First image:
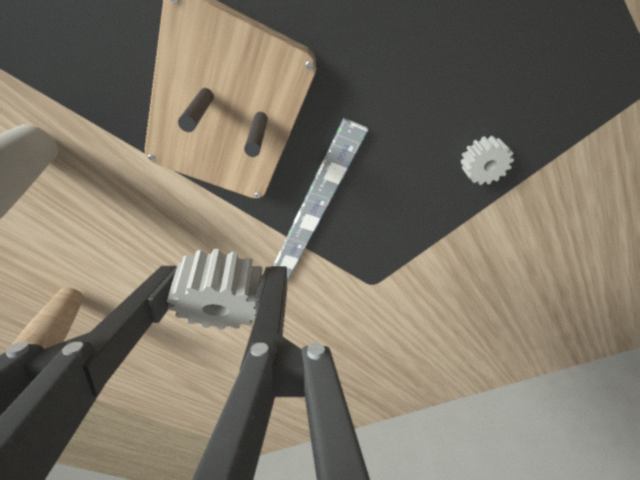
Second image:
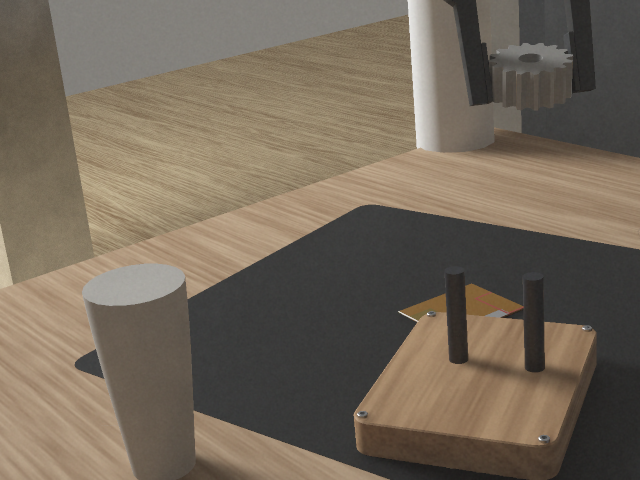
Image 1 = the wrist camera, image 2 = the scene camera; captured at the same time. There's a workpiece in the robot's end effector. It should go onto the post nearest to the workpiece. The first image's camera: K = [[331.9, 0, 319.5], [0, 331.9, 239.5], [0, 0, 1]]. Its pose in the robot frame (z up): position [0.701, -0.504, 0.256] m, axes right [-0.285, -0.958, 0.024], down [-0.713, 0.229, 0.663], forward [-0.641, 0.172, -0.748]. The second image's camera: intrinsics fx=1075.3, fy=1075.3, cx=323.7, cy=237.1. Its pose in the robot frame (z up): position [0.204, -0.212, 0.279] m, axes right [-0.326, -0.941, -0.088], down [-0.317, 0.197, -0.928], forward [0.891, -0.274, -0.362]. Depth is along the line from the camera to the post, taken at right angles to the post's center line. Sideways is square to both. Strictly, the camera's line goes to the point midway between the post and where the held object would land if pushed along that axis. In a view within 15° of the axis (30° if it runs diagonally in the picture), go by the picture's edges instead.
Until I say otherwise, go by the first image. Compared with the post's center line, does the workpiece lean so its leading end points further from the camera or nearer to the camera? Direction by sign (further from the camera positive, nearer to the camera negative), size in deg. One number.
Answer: -9
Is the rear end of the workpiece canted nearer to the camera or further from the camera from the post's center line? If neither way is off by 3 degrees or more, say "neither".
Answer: Further
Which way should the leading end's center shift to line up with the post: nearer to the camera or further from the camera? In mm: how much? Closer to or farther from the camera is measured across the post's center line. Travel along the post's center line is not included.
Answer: Nearer, 11 mm
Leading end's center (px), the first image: [222, 274]
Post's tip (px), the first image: [252, 149]
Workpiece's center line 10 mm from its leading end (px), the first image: [218, 295]
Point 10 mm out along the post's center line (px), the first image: [250, 157]
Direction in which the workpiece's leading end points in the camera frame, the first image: [-0.02, -0.78, 0.63]
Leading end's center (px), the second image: [530, 93]
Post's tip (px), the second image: [533, 276]
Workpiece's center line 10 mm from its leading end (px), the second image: [530, 71]
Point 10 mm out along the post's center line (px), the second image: [532, 256]
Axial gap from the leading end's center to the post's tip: 92 mm
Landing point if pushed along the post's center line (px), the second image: [533, 285]
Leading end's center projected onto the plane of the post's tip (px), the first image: [251, 166]
